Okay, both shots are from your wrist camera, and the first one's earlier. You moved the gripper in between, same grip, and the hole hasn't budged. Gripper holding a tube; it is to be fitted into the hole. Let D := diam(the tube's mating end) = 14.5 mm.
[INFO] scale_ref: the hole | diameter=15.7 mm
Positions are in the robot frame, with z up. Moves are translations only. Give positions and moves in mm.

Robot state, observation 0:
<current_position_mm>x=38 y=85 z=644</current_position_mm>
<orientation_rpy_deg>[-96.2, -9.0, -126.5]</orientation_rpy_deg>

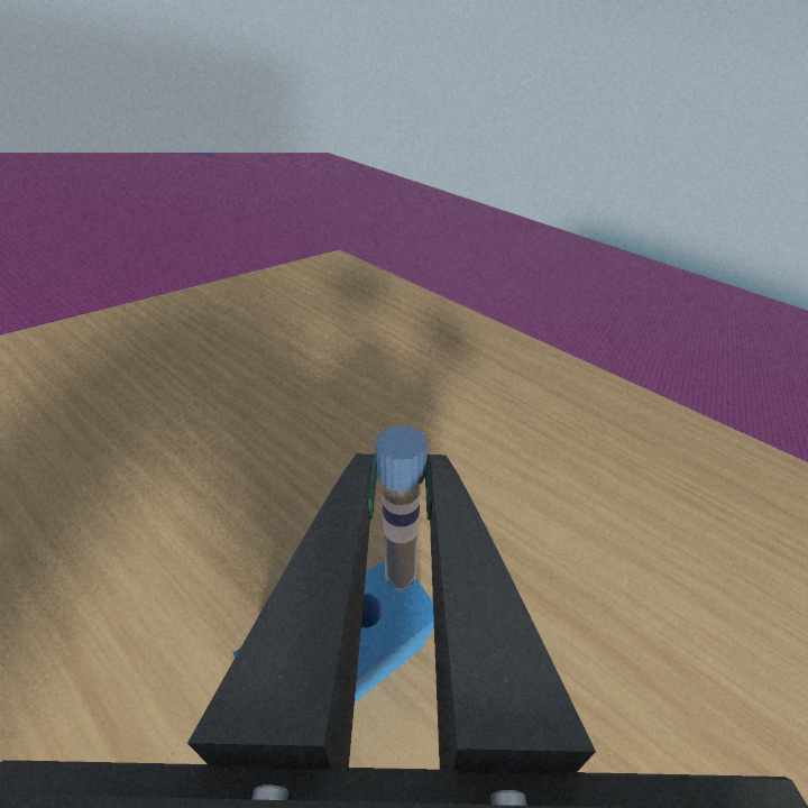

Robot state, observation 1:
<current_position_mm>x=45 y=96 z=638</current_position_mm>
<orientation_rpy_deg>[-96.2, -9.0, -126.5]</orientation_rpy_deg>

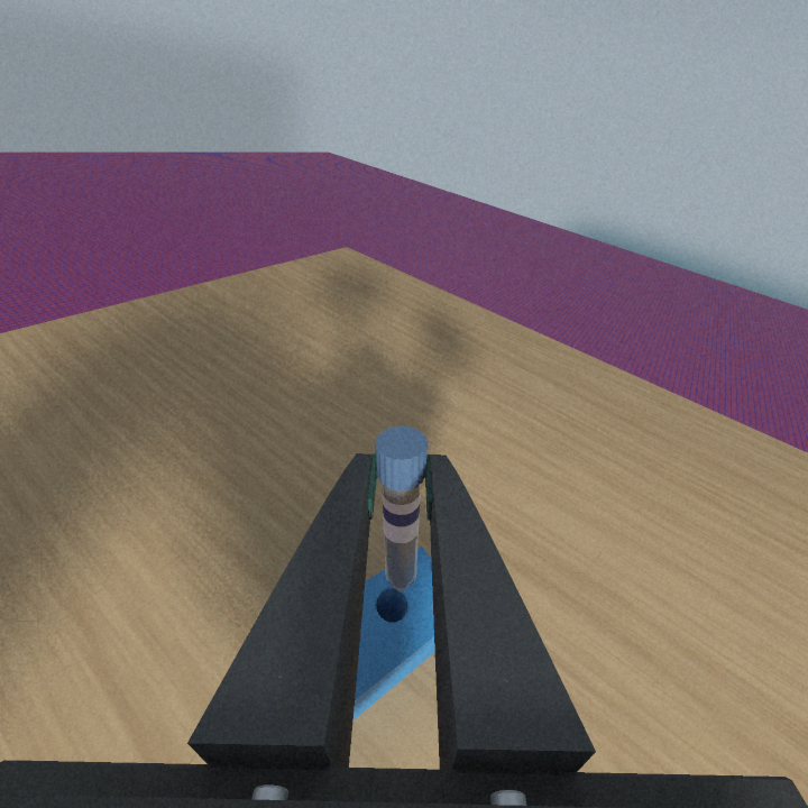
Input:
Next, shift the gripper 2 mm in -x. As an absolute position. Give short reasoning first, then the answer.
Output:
Now at x=45 y=96 z=638
Move by x=-2 y=0 z=0
x: 45 - 2 = 43
y: 96 + 0 = 96
z: 638 + 0 = 638
Answer: x=43 y=96 z=638
